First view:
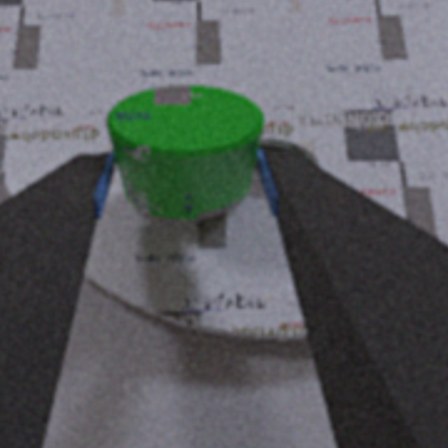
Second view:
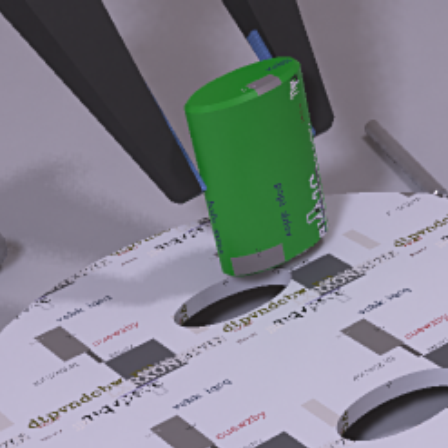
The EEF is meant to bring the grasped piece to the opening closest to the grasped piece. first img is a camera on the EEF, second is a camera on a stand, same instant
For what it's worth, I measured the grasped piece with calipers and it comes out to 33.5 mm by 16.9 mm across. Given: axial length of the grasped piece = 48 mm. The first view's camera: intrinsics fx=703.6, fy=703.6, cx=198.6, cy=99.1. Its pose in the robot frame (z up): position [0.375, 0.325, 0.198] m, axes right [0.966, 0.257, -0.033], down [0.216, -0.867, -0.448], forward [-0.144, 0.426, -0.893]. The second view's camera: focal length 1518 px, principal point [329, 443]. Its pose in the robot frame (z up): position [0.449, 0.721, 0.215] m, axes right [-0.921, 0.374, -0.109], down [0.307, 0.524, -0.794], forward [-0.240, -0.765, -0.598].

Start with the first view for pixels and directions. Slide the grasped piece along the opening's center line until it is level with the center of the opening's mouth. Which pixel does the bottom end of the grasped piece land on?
[186, 193]

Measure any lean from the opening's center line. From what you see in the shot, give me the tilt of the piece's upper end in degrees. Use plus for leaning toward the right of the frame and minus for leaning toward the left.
2.6°

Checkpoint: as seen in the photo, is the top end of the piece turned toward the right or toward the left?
right

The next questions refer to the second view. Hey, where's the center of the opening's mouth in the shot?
[233, 297]

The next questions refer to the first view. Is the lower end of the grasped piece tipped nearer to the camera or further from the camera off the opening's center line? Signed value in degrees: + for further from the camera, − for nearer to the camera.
1.1

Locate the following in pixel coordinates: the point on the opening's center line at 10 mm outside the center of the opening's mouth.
[258, 153]

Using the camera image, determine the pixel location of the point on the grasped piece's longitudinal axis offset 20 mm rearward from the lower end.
[186, 164]

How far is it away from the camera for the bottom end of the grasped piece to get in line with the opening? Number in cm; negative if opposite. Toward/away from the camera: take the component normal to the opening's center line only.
0.74

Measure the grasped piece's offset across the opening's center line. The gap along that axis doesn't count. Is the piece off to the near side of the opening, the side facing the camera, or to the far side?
near

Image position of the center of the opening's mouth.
[256, 167]

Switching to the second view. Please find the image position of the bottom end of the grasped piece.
[276, 250]

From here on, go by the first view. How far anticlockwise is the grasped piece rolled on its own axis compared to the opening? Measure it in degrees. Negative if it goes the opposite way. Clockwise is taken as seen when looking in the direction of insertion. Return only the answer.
0.4

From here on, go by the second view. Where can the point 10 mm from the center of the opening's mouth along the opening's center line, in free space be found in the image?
[227, 263]

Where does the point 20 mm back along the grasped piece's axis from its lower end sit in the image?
[262, 182]

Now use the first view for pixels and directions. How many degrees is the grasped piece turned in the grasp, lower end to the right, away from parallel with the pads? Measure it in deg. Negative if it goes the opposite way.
0.0

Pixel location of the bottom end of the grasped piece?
[186, 190]

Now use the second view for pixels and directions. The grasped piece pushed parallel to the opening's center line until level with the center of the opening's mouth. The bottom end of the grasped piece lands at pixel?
[277, 258]
